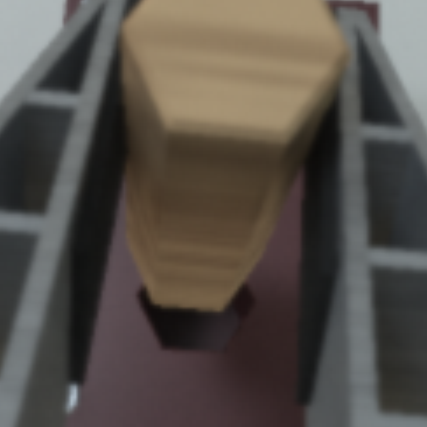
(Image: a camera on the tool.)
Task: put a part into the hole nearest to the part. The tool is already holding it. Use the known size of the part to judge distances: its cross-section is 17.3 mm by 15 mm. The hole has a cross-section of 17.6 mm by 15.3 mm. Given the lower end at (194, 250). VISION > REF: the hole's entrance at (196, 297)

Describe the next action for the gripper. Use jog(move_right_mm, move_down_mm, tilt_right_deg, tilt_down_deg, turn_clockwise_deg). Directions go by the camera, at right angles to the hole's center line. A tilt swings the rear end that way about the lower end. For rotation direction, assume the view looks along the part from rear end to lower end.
jog(0.9, 1.0, -1, 0, -2)
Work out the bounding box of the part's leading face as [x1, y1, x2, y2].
[135, 196, 251, 305]
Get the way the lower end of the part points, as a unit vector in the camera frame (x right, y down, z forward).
[-0.14, 0.36, 0.92]
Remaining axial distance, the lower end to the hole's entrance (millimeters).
Can't tell exactly from nearly end-on: roughly 26 to 47 mm. A side view would help.
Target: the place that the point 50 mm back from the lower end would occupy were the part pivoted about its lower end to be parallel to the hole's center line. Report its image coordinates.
(204, 139)
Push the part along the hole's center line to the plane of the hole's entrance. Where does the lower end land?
(190, 291)
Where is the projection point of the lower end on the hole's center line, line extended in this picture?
(201, 258)
